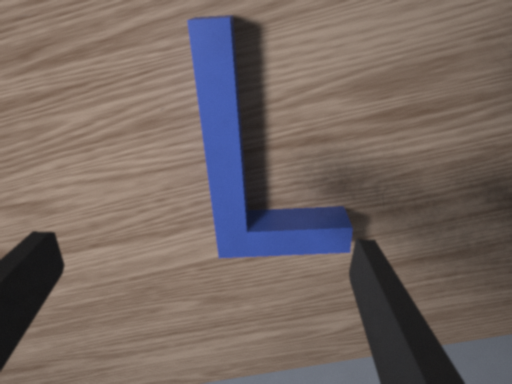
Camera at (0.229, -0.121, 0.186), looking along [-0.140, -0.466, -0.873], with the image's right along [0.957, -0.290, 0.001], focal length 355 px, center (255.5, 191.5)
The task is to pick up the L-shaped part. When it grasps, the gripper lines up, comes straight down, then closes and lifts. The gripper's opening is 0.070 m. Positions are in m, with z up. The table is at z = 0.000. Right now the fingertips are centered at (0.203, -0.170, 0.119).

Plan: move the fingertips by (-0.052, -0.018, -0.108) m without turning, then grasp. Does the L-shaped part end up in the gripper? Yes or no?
No

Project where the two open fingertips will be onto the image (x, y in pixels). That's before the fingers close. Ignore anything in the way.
(89, 171) and (217, 175)

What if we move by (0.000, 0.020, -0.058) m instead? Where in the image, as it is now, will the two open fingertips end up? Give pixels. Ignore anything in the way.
(107, 103) and (304, 109)

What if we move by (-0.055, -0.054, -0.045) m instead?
(66, 306) and (225, 310)

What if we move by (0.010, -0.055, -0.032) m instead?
(199, 298) and (379, 302)

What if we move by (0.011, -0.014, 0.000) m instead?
(127, 281) and (402, 287)

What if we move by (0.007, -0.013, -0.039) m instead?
(151, 202) and (351, 207)

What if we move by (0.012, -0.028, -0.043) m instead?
(184, 226) and (368, 231)

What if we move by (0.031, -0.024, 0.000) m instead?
(217, 290) and (487, 296)
